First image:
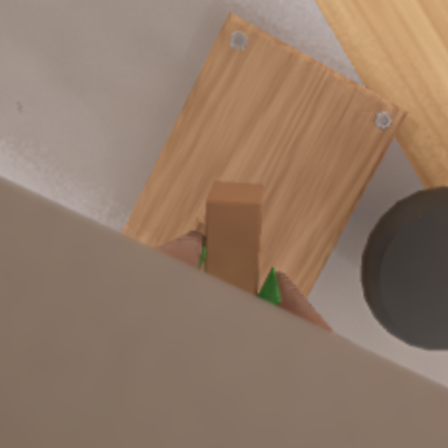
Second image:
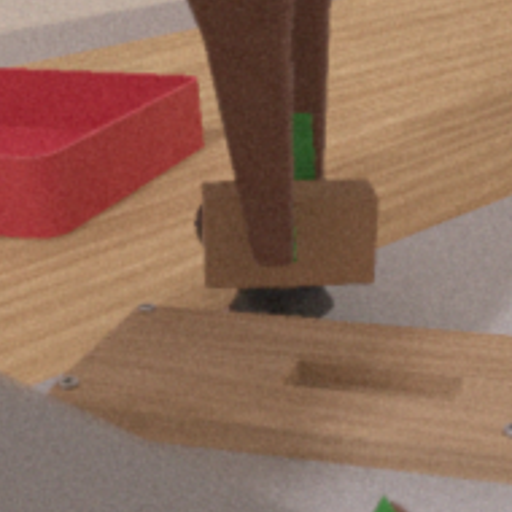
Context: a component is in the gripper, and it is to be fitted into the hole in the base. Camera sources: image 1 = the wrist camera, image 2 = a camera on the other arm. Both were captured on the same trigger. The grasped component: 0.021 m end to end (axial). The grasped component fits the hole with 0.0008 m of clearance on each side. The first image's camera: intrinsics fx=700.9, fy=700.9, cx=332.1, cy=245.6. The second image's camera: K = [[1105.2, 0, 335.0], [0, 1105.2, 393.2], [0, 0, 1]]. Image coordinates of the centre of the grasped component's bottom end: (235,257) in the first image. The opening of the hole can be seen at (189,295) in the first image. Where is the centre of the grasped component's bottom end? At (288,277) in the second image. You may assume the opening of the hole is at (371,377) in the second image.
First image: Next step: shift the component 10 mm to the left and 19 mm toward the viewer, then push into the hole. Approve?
No. That move goes the wrong way. Tilt the component's tail end 4.1° toward the viewer, pivoting on its leading end. Twist it 24.1° clockwise, as seen from its tail end. Shift the component 10 mm to the left and 19 mm away from the viewer. Then guide it straight in.
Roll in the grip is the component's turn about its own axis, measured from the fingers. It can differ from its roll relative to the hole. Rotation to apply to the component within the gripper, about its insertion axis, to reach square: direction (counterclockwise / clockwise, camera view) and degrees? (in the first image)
clockwise, 24.1°
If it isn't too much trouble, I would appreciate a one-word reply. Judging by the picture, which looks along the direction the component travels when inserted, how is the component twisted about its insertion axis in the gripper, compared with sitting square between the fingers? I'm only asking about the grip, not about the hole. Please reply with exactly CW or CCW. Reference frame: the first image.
CCW
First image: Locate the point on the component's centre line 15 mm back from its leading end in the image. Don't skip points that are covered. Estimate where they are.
(232,277)
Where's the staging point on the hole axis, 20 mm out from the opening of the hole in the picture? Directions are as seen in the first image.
(182,318)
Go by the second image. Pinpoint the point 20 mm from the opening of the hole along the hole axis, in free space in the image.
(369,297)
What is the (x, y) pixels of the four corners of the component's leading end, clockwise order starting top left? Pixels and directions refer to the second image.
(206,270), (363,266), (370,284), (208,288)
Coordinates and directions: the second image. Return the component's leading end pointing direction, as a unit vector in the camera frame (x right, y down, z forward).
[-0.03, 0.87, 0.49]
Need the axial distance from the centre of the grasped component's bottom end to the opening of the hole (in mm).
21 mm
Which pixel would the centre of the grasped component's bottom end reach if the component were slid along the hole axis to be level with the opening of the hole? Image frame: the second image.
(293,360)
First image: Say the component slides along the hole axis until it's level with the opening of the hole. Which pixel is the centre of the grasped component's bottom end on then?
(237,238)
